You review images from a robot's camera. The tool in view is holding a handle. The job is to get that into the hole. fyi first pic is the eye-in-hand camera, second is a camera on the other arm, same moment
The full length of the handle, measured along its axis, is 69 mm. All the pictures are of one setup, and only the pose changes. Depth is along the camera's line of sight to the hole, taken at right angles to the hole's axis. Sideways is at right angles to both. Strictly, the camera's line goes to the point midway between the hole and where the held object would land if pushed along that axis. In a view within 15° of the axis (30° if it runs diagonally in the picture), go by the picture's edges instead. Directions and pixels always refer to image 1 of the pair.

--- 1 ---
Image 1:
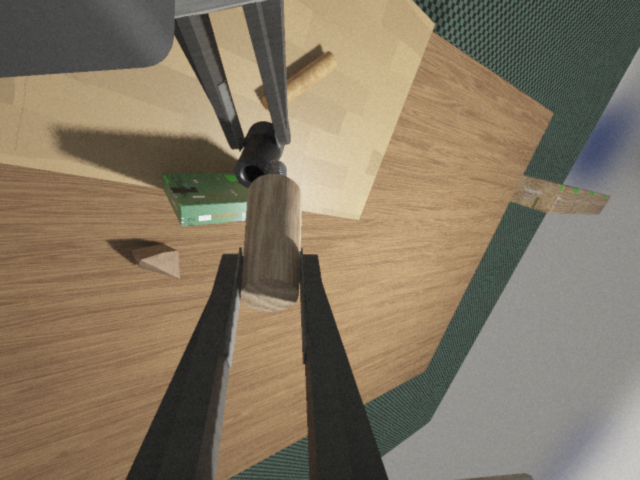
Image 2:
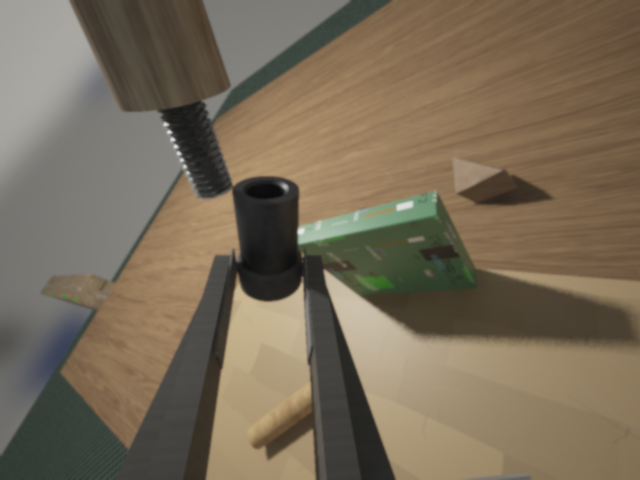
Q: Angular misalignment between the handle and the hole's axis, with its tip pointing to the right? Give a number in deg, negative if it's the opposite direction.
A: -6

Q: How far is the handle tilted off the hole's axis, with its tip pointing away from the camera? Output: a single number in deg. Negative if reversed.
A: +8

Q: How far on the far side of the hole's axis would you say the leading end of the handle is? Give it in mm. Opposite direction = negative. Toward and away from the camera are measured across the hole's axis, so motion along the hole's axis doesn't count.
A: -9.2

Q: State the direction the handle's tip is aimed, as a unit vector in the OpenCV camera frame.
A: [-0.08, -0.70, 0.71]

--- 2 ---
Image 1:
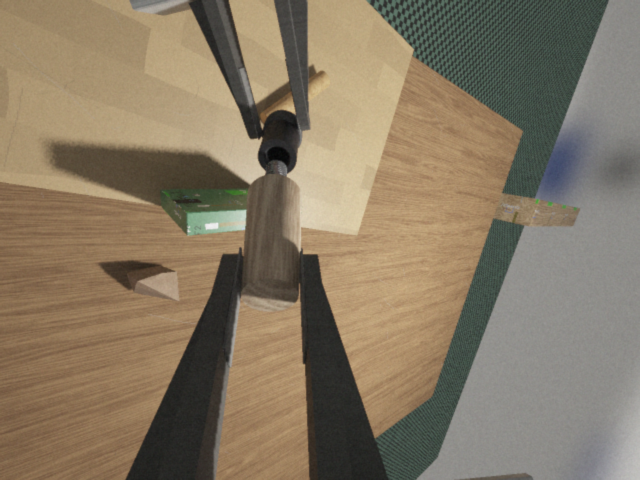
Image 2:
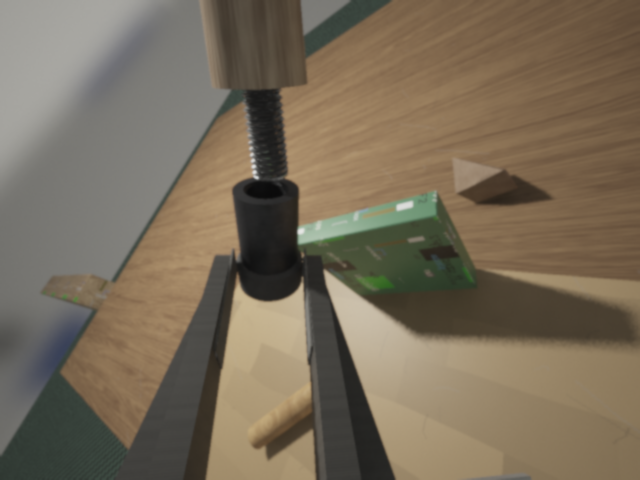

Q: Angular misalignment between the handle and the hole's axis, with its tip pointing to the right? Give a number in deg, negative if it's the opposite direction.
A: -5

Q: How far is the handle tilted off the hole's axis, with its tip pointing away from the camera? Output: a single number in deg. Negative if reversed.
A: 0

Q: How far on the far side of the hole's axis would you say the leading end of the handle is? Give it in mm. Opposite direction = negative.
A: +4.3

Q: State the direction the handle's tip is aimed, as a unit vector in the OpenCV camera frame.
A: [-0.08, -0.70, 0.71]

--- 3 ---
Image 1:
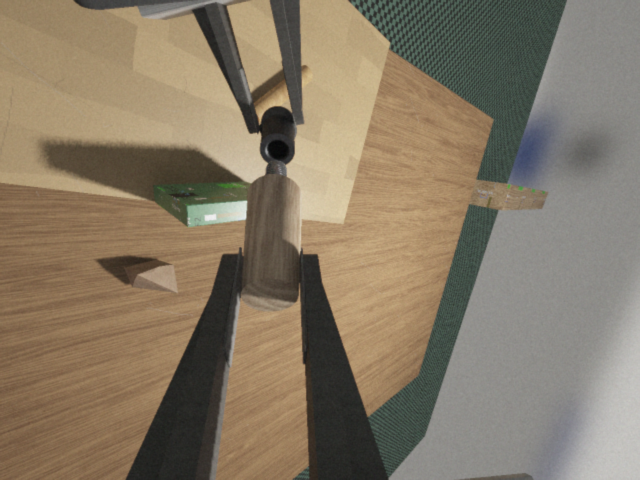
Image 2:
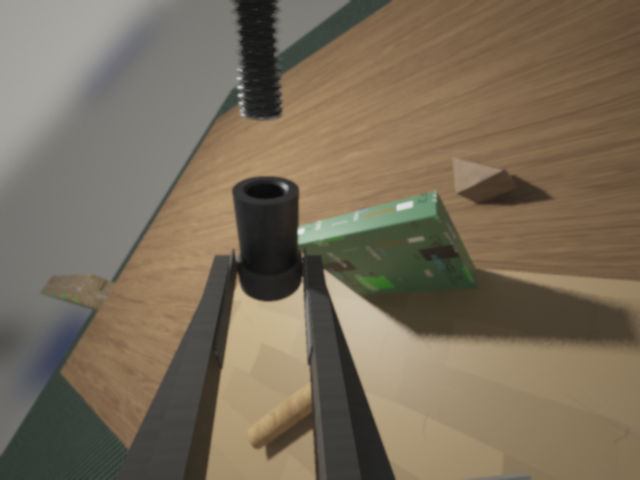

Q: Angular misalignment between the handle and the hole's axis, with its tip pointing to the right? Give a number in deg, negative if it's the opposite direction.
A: 0

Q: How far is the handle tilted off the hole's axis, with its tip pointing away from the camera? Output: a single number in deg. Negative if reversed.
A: 0

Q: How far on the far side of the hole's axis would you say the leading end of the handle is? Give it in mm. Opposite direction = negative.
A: 0.0

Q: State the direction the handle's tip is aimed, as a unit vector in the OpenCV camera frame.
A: [-0.08, -0.70, 0.71]
